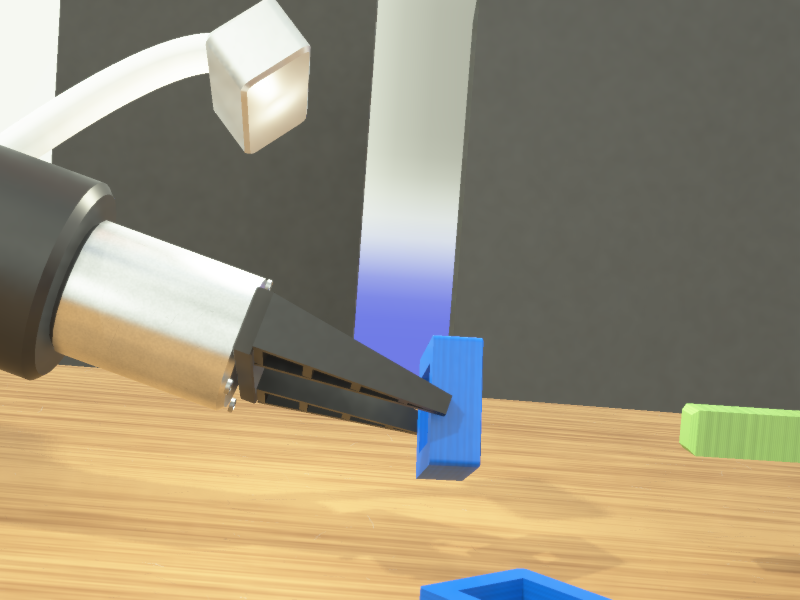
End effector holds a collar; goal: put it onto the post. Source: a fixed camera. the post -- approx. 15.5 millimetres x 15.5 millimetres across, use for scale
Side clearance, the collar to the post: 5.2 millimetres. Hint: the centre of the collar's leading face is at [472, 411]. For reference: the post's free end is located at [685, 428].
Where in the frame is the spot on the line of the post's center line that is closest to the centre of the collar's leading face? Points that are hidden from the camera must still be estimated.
[468, 414]

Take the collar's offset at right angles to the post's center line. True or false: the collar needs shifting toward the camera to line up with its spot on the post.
False

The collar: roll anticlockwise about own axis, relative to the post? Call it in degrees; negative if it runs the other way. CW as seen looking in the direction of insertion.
+19

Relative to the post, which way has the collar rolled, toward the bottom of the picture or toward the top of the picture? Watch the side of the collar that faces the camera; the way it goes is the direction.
Up

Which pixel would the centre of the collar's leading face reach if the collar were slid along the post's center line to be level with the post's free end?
[694, 426]

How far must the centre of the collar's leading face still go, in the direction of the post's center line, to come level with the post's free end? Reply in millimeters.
74.4 mm

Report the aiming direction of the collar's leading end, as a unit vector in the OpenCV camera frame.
[1.00, 0.06, 0.08]

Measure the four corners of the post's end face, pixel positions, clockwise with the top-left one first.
[682, 409], [691, 415], [688, 448], [679, 442]

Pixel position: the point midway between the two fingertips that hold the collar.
[439, 417]

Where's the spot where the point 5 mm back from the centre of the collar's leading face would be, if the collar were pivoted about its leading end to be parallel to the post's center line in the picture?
[457, 410]

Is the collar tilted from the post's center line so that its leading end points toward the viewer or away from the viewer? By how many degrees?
Away, 1 degree

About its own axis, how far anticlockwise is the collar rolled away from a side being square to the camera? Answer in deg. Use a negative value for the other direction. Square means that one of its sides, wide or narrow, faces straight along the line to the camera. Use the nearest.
+10

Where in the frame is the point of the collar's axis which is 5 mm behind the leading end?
[457, 411]

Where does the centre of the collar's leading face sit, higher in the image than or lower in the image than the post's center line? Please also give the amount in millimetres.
Higher, 1.1 mm
